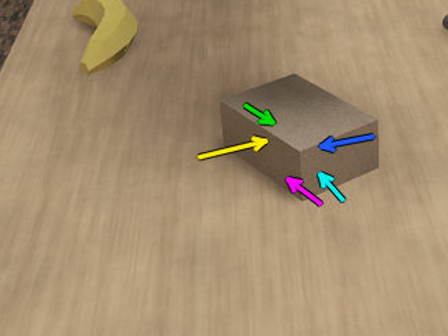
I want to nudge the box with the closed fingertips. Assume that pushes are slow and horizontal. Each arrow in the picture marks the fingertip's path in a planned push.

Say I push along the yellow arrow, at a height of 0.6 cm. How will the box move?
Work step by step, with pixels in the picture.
The push goes from [199, 157] to [265, 141].
In the picture, it goes mostly right.
The center of mass is at [298, 133]. Projected to the push's height, it's at [299, 149].
The push's line passes above the center of mass.
Pushing right, above the center of mass, turns it clockwise.
Answer: It slides, and turns clockwise by about 25° (seen from above).
